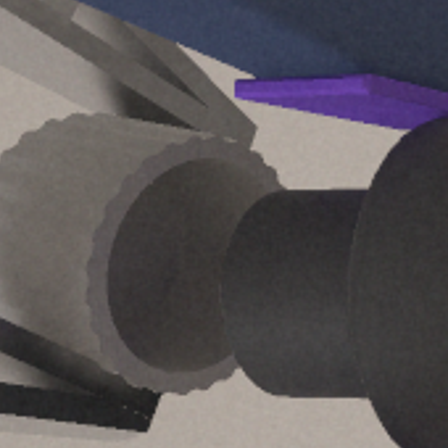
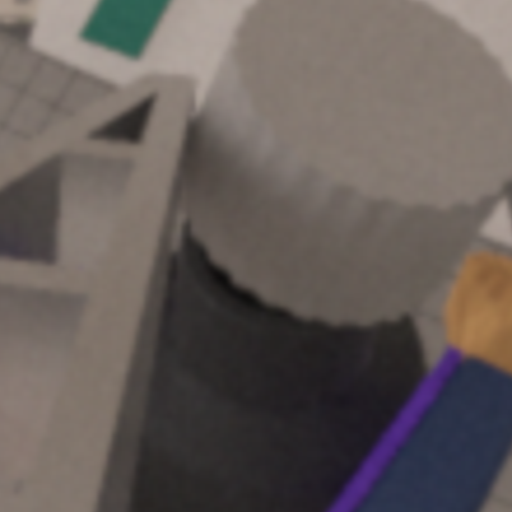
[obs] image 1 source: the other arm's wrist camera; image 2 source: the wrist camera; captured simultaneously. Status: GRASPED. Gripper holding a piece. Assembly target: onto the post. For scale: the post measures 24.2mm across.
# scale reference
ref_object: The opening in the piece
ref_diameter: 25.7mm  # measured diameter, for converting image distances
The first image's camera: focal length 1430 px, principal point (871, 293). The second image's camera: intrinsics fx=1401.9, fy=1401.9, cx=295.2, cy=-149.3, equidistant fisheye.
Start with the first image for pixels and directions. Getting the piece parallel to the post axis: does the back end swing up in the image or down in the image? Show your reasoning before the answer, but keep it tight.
Leading end at (200, 266)
10 mm back along its center line: (136, 251)
If it were straight, that would be at (127, 266)
The difference has a component of 15.5 px up in the image
At about 8.37 px/mm, that's 15.5 / 8.37 = 1.9 mm
Its back end leans asin(1.9 / 10) = 11° that way, so its leading end points down in the image
=> down

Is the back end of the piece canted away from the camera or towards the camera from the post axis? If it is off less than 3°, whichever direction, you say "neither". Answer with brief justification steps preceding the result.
Leading end at (200, 266)
10 mm back along its center line: (136, 251)
If it were straight, that would be at (127, 266)
The difference has a component of 7.7 px away from the camera
At about 6.1 px/mm, that's 7.7 / 6.1 = 1.3 mm
Its back end leans asin(1.3 / 10) = 7° that way, so its leading end points towards the camera
=> away

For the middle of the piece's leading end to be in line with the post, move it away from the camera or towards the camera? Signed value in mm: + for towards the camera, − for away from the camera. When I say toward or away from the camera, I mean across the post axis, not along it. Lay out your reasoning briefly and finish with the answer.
The first image: leading end at (200, 266), post at (286, 293)
The second image: leading end at (318, 205), post at (288, 245)
Let g be the gap along the axis, d the offset away from the first image's camera, and s the offset downward in the first image
s ≈ -3.2 mm
In the first image it looks 9.4 mm out along the axis: 0.82 g - 0.58 d - 0.01 s = 9.4
In the second image it looks 4.8 mm out along the axis: 0.64 g + 0.7 d + 0.32 s = 4.8
Solving: g = 10.5 mm, d = -1.3 mm
=> -1.3

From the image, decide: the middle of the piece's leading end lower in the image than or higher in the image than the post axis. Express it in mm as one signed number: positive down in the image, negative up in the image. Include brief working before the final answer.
Leading end at (200, 266), post at (286, 293)
Gap along the axis ≈ 10.5 mm
Pushed straight on, it lands at (279, 266)
Its miss has a component of 27.5 px up in the image
Scale that way ≈ 8.6 px/mm
Offset = 27.5 / 8.6 = 3.2 mm
=> -3.2
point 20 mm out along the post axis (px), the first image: (139, 293)
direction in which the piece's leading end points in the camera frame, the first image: [0.92, 0.19, -0.34]
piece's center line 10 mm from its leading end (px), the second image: (353, 142)
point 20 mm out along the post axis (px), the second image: (311, 121)
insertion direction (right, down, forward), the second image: [-0.12, 0.82, 0.56]
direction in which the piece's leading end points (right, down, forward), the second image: [-0.34, 0.78, 0.52]
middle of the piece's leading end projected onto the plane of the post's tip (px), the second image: (306, 266)
